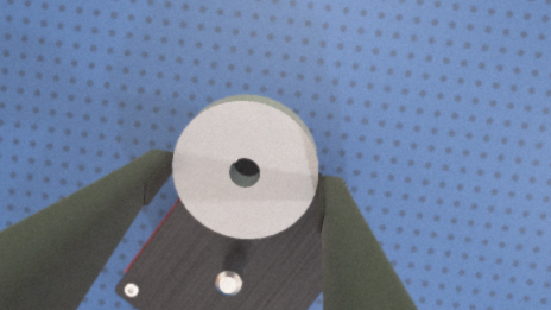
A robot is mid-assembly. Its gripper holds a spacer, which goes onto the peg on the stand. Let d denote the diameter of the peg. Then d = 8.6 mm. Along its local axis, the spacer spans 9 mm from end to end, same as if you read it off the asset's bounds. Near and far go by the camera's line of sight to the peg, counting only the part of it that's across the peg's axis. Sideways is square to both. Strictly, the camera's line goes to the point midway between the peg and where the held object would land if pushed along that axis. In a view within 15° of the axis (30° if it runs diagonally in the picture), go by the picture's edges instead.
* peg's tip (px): [228, 285]
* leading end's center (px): [248, 162]
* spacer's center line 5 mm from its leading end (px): [246, 168]
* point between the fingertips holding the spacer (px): [246, 170]
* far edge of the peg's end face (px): [225, 292]
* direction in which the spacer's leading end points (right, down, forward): [0.07, -0.30, 0.95]
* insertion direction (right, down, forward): [0.03, -0.10, 0.99]
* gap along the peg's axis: 6.7 mm
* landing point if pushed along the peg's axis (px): [250, 159]
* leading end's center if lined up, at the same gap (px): [225, 293]

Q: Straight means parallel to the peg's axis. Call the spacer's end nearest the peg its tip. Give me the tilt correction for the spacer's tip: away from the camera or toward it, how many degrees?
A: Away from the camera, 12°

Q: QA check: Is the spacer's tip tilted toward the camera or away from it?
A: The tip is tilted 12° toward the camera.

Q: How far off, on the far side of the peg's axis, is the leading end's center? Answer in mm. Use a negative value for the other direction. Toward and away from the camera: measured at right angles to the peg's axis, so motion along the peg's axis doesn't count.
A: -41.4
